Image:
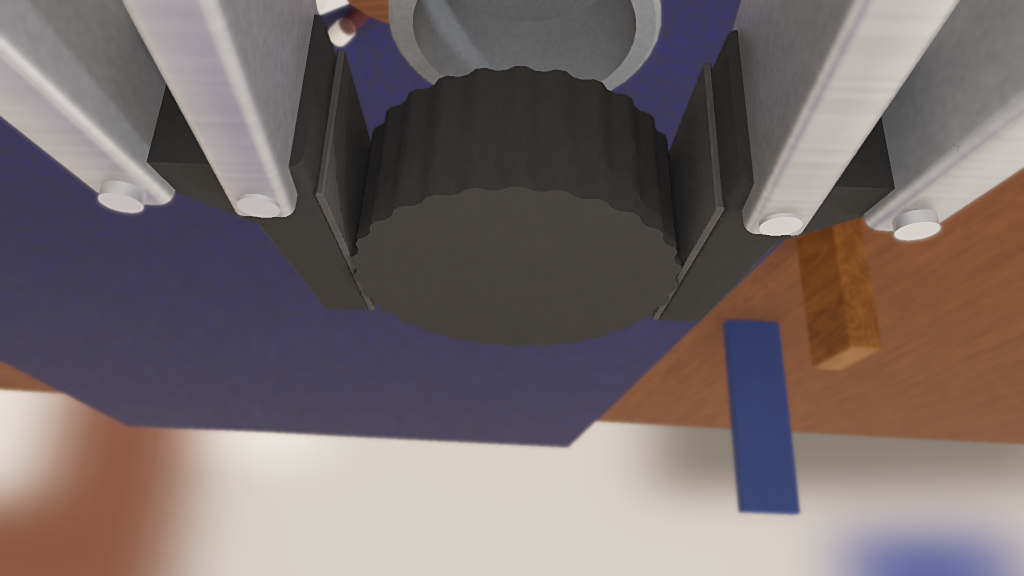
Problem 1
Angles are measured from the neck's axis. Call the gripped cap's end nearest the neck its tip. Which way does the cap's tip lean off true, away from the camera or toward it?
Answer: Away
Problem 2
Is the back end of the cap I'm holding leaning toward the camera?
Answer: Yes.
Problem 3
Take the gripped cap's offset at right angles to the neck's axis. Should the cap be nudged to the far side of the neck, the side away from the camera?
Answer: No
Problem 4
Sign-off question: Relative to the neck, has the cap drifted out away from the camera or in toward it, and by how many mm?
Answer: Out away from the camera, 8.1 mm
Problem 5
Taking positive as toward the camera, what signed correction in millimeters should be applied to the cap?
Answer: +8.1 mm
